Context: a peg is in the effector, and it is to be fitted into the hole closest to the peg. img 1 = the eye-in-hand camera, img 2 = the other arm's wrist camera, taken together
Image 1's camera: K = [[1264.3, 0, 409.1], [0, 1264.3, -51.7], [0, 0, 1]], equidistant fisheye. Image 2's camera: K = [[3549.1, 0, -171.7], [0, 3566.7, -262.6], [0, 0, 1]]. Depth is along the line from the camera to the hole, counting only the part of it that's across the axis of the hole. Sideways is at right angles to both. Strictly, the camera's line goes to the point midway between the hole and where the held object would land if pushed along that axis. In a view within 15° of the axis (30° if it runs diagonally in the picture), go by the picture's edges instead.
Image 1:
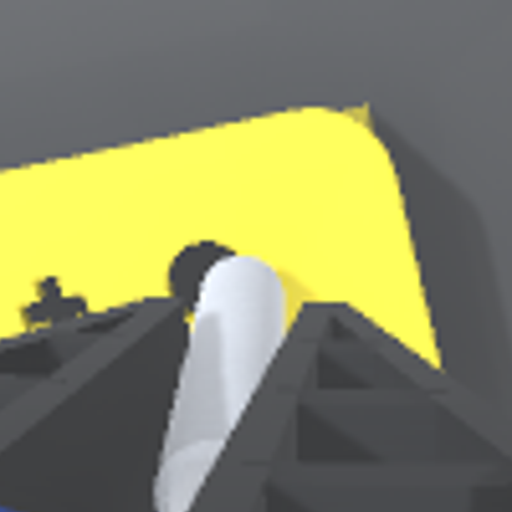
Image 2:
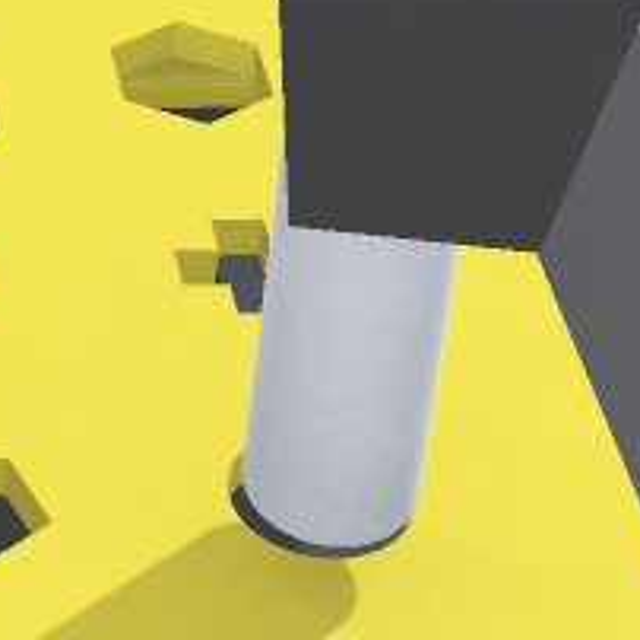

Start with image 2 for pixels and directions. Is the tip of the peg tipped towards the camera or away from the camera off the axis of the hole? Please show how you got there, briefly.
If it were straight, the peg would be seen about 48° from end-on
It's seen about 44° from end-on
Its tail end leans 48 - 44 = 4° towards the camera, so its tip points away from the camera
So: away
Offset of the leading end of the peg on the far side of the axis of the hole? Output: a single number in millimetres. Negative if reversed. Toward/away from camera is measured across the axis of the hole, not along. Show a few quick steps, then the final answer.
Image 2: tip at (328, 493), hole at (320, 492)
Image 1: tip at (242, 292), hole at (208, 283)
Let g be the gap along the axis, d the offset away from image 2's camera, and s the offset to the right in image 2
s ≈ 0.4 mm
In image 2 it looks 0.0 mm out along the axis: 0.75 g + 0.66 d = 0.0
In image 1 it looks 3.7 mm across the axis (right is positive): -0.92 d - 0.39 s = 3.7
Solving: g = 3.7 mm, d = -4.2 mm
So: -4.2
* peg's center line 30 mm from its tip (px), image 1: (231, 389)
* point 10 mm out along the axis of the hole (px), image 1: (195, 308)
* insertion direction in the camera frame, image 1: [-0.02, 0.00, 1.00]
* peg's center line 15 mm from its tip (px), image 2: (360, 270)
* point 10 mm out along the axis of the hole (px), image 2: (341, 340)
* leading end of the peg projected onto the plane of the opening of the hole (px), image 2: (320, 549)
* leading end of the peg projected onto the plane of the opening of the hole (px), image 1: (246, 283)
